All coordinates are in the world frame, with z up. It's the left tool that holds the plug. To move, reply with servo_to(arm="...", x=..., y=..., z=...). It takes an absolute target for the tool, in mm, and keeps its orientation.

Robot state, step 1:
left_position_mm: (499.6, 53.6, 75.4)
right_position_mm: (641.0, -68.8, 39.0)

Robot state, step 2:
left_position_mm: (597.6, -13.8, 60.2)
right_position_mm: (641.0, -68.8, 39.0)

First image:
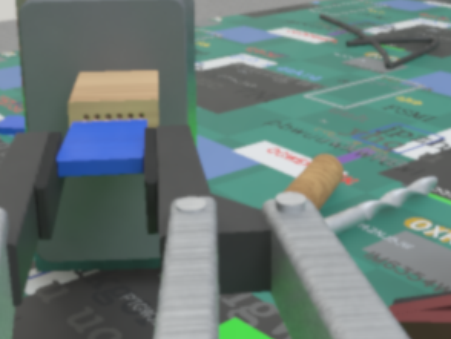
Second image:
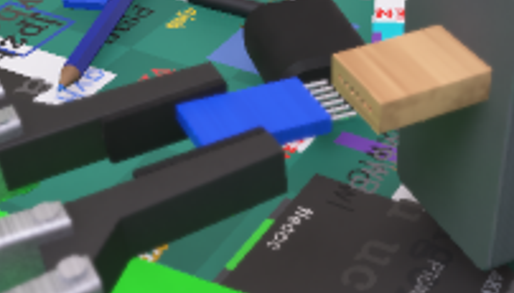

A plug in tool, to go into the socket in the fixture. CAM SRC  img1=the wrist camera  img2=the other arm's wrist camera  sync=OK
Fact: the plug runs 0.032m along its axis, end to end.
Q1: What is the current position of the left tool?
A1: (597.6, -13.8, 60.2)
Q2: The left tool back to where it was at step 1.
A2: servo_to(arm="left", x=499.6, y=53.6, z=75.4)
